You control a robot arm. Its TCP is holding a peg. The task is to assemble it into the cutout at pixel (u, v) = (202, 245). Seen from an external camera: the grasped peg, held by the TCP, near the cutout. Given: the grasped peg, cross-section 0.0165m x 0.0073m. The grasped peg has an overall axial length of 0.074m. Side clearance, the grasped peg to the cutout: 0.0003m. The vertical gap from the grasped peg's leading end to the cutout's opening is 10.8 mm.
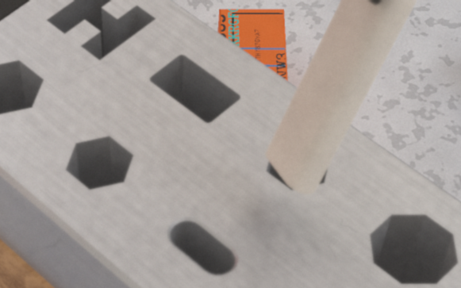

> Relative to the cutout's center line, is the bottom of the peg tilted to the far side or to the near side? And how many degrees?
26 degrees to the near side
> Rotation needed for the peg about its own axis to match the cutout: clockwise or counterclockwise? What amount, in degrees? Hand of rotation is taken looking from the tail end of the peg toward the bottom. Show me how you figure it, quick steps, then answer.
Across its bottom, its midline runs from [277, 171] to [301, 174]
Matched to the cutout, that would run from [281, 175] to [296, 170]
So it's rolled about 26° clockwise
Final answer: 26 degrees counterclockwise
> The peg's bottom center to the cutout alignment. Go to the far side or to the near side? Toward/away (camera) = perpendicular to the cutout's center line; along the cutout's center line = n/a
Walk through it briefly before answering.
Bottom at [289, 173], cutout at [202, 245]
Gap along the axis ≈ 10.8 mm
Pushed straight in, it lands at [284, 201]
Its miss has a component of 52.5 px to the far side
Scale that way ≈ 3.67 px/mm
Offset = 52.5 / 3.67 = 14.3 mm
Final answer: Near side
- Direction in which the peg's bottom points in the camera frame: [-0.33, 0.79, 0.52]
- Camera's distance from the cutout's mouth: 26.0 cm
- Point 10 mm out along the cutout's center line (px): [204, 220]
